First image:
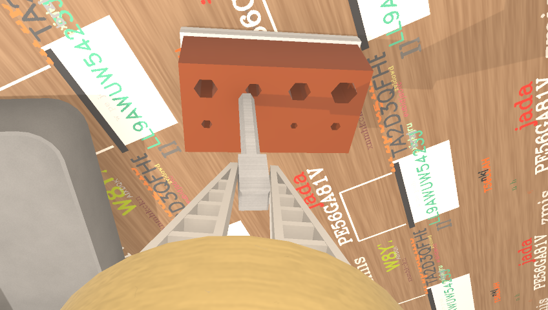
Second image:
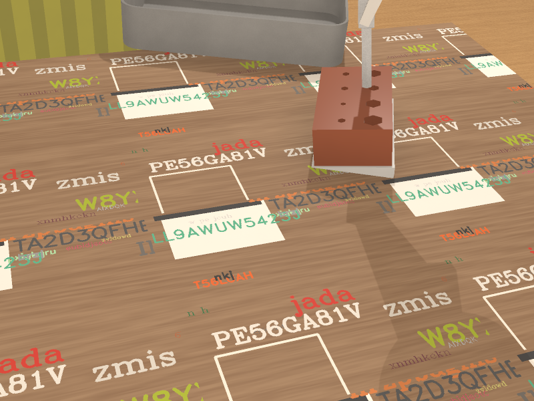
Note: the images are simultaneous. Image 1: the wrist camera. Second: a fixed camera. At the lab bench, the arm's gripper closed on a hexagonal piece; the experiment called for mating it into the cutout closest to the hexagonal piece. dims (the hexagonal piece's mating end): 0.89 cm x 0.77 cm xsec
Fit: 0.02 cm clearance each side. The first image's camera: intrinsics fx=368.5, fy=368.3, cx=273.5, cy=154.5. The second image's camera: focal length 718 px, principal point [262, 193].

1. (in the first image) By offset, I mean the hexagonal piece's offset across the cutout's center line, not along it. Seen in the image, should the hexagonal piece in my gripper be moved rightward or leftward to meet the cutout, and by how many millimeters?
Rightward, 4.5 mm

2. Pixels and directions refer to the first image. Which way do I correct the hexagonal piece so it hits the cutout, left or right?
right

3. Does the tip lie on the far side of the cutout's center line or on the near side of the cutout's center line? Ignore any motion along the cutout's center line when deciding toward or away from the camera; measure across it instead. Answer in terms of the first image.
Far side

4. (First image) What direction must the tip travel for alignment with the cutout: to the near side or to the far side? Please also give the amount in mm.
5.2 mm to the near side
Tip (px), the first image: [246, 99]
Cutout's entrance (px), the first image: [253, 90]
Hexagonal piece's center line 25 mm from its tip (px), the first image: [248, 126]
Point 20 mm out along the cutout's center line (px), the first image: [255, 111]
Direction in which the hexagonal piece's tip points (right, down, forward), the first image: [-0.10, -0.66, 0.74]
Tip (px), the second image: [366, 85]
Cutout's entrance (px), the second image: [373, 88]
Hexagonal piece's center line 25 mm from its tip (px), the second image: [366, 57]
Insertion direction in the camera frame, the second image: [0.09, 0.81, 0.58]
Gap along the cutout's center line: 0.1 mm
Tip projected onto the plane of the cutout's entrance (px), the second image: [366, 85]
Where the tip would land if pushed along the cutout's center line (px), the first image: [246, 99]
